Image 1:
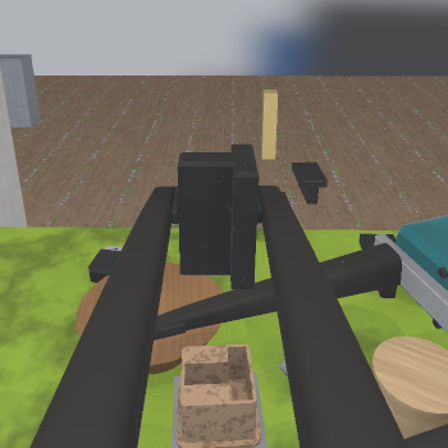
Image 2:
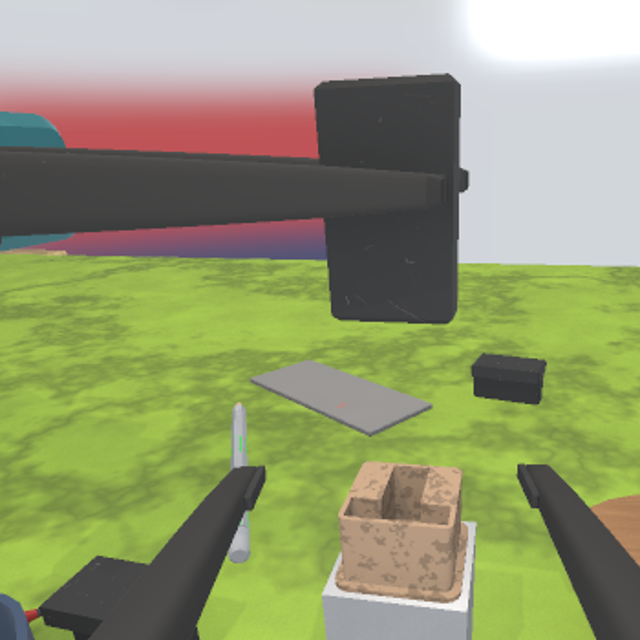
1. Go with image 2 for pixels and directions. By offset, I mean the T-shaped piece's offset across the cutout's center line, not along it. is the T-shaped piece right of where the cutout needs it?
yes
